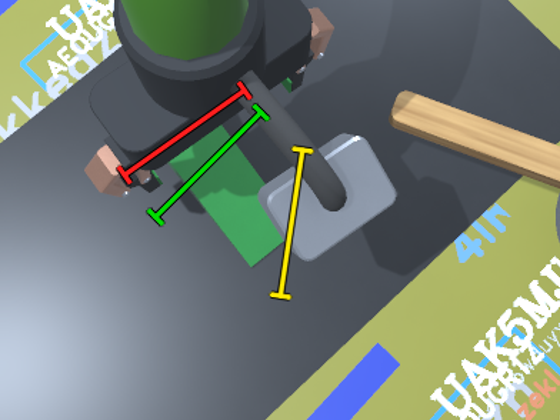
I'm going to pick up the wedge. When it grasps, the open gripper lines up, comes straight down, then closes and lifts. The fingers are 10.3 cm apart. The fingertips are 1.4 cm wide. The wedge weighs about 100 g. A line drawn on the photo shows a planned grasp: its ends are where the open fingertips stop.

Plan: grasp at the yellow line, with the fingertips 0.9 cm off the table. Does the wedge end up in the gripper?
No.
